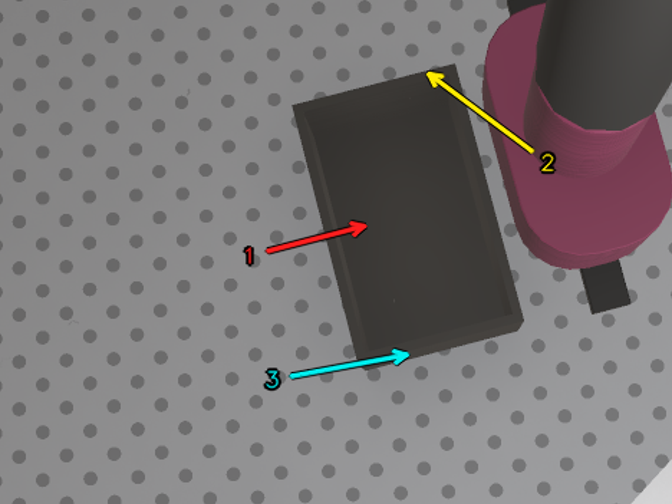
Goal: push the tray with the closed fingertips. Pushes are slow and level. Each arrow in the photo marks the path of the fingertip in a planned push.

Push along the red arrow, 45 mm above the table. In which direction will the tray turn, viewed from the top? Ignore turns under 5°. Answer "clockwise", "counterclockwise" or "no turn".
no turn
